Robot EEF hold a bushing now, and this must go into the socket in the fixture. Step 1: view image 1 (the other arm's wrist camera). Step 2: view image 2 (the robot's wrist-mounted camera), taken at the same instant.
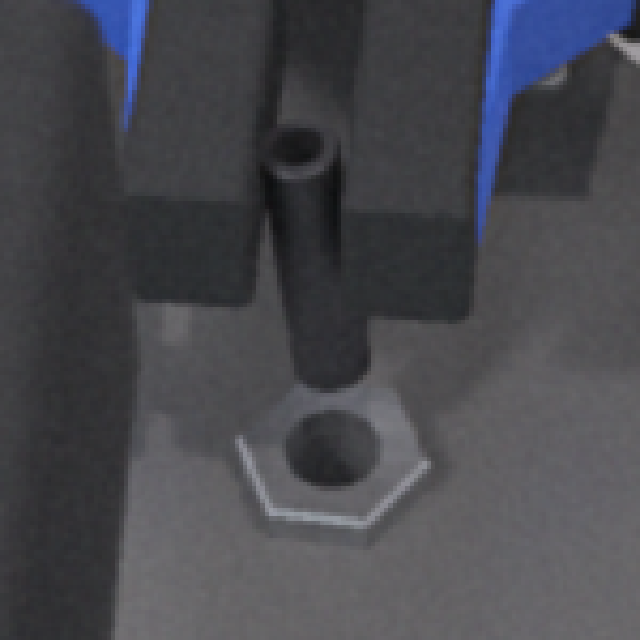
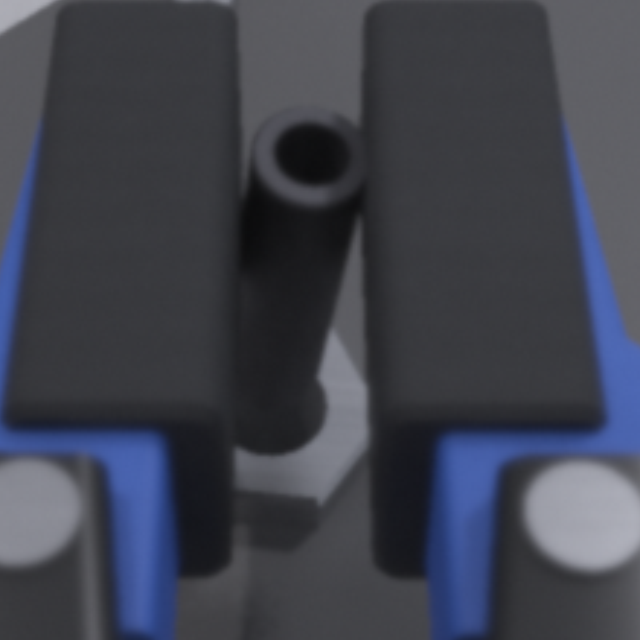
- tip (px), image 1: [332, 363]
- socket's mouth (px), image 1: [333, 448]
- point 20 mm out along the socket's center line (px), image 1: [320, 289]
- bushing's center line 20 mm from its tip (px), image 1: [302, 175]
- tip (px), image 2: [269, 364]
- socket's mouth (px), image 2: [269, 404]
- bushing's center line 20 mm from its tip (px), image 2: [305, 185]
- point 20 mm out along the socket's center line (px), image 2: [277, 216]
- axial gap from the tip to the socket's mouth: 8.2 mm
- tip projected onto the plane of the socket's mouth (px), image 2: [267, 434]
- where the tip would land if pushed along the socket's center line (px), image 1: [337, 426]

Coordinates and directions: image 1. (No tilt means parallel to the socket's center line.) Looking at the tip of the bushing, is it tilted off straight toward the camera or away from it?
Toward

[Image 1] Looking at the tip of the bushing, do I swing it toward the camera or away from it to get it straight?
Away

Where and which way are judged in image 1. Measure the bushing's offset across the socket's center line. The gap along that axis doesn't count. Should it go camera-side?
Yes.

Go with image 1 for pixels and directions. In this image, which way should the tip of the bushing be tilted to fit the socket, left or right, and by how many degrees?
Left, 3.2 degrees

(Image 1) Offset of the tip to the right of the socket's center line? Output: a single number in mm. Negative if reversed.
+0.5
